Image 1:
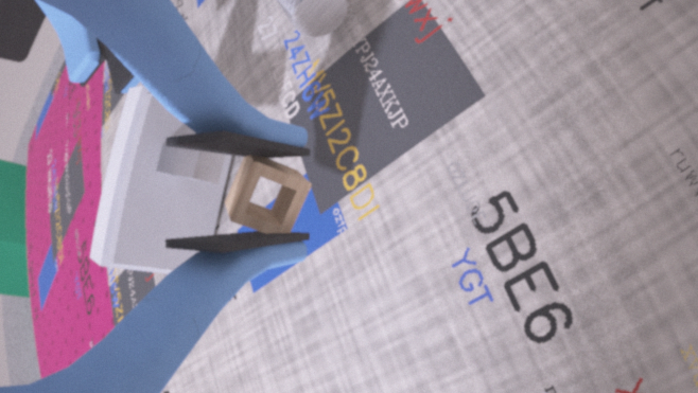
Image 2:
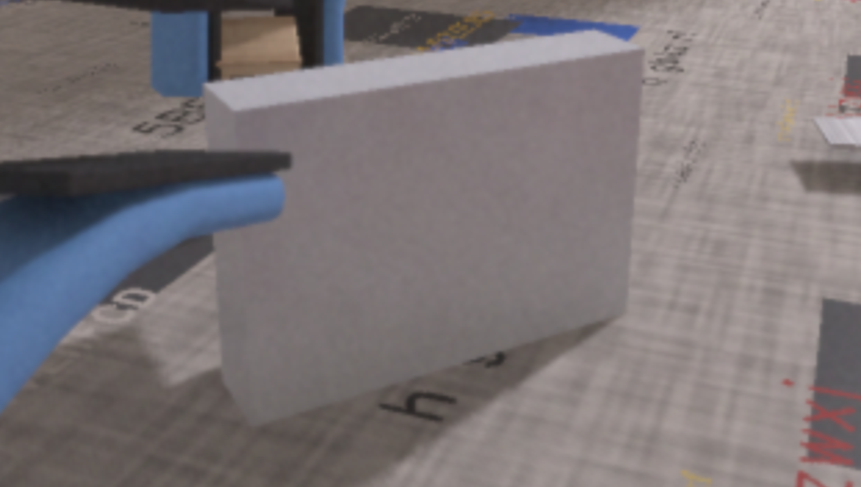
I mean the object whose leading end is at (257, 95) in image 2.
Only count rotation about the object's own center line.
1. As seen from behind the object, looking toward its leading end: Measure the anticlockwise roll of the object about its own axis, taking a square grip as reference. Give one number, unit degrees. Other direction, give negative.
-20.2
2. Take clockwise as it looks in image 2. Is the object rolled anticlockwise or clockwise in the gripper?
anticlockwise
